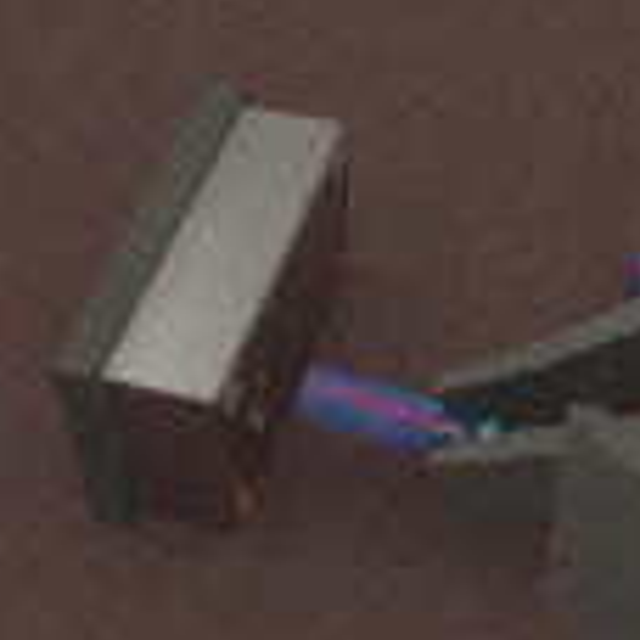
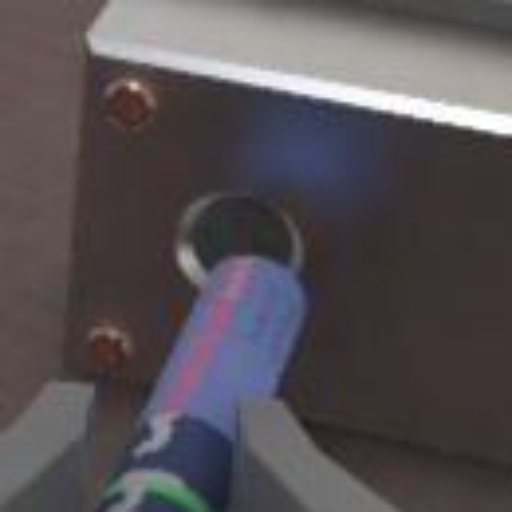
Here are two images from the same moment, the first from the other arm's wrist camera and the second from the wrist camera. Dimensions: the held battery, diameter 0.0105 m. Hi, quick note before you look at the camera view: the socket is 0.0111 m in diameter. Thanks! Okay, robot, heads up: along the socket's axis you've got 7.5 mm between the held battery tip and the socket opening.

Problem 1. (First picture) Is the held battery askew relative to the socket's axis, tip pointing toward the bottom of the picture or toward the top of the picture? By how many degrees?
5° up
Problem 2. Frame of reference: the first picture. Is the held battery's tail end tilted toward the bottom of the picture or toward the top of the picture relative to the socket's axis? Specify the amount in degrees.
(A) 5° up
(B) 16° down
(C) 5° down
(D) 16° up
C
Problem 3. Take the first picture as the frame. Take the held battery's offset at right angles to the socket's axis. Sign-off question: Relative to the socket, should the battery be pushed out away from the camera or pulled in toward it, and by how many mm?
In toward the camera, 2.5 mm
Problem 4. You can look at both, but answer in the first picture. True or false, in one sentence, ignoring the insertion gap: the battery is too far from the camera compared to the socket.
True, it is too far from the camera.
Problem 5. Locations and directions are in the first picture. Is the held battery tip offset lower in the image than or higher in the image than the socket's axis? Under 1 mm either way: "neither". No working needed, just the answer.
higher
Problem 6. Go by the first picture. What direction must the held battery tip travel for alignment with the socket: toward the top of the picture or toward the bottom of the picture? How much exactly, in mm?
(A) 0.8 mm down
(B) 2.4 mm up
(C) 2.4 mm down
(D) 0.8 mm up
C
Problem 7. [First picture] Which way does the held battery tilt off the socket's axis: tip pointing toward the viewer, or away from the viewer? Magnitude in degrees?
2° toward
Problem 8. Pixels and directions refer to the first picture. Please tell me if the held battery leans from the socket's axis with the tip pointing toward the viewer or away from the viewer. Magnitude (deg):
2° toward
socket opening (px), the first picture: [262, 396]
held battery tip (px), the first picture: [305, 392]
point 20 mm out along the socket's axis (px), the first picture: [364, 418]
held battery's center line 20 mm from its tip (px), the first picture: [406, 423]
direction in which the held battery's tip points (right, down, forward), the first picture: [-0.93, -0.29, 0.22]
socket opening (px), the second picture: [238, 248]
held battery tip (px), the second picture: [255, 296]
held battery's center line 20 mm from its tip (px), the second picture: [202, 418]
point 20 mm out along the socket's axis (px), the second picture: [195, 350]
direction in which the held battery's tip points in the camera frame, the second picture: [0.29, -0.61, 0.74]
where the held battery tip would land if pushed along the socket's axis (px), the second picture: [270, 259]
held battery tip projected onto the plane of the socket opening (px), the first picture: [268, 384]
